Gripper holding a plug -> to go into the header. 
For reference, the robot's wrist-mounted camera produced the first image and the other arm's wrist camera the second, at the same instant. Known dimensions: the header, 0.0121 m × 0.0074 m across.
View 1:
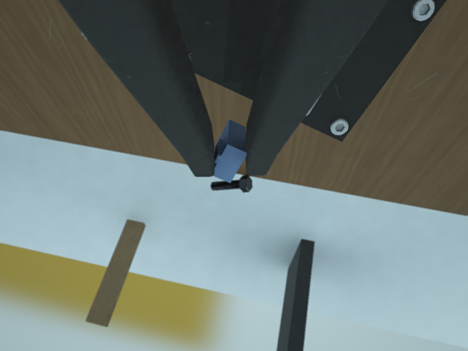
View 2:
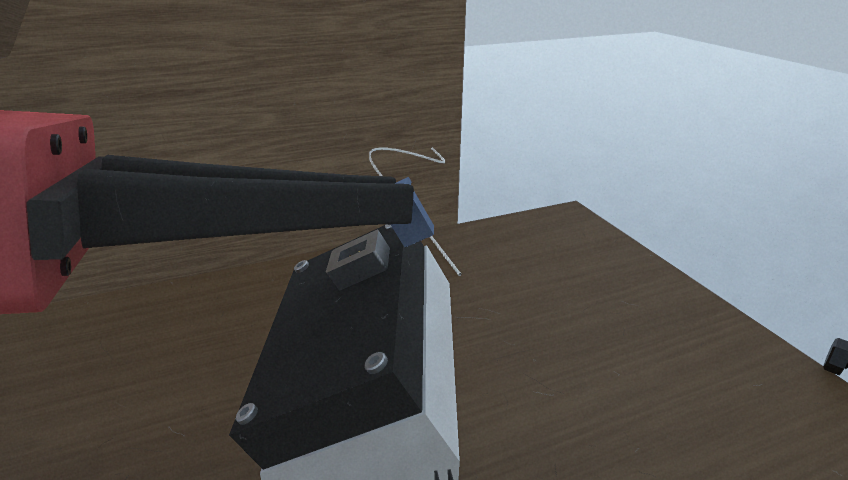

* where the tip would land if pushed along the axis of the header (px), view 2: (419,237)
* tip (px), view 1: (230,135)
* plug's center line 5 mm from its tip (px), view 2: (413,225)
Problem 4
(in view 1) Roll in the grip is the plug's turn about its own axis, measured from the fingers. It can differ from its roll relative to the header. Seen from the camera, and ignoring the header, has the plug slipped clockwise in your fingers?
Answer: Yes
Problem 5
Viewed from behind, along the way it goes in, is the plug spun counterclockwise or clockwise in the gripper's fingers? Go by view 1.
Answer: clockwise
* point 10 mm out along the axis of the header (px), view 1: (307,90)
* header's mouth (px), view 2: (352,250)
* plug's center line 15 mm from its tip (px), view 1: (229,155)
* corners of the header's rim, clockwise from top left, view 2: (340,251), (367,239), (365,249), (337,261)
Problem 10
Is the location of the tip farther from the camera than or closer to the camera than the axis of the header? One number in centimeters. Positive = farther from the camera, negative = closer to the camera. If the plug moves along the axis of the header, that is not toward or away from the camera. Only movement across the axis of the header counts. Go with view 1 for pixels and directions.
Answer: 1.62
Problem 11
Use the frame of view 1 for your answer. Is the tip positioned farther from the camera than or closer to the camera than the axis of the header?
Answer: farther
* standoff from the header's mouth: 0.02 cm
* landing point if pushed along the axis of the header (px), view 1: (230,135)
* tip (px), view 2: (419,236)
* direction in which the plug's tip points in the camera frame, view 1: [0.02, -0.55, 0.83]
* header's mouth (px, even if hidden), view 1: (302,80)
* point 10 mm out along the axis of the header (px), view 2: (338,230)
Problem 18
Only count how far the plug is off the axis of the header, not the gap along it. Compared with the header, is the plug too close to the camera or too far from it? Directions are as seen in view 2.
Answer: Too close
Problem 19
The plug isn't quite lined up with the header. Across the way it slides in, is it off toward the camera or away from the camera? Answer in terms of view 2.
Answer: toward
